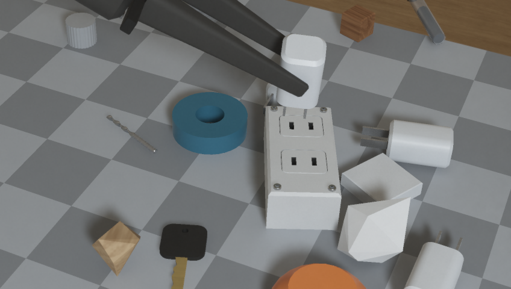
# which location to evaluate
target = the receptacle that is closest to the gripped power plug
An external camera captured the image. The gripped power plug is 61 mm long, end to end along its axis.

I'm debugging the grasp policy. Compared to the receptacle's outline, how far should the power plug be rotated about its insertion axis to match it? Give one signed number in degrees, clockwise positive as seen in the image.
-6°
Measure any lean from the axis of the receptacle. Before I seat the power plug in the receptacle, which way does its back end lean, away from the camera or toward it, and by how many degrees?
Toward the camera, by 15 degrees.
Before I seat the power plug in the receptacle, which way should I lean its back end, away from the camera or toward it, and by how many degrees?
Away from the camera, by 15 degrees.
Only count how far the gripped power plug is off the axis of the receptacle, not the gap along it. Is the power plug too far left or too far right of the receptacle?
left
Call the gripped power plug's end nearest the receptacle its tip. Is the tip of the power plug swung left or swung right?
It's swung left.
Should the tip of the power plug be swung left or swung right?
It should be swung right.
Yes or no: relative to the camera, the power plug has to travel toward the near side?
Yes
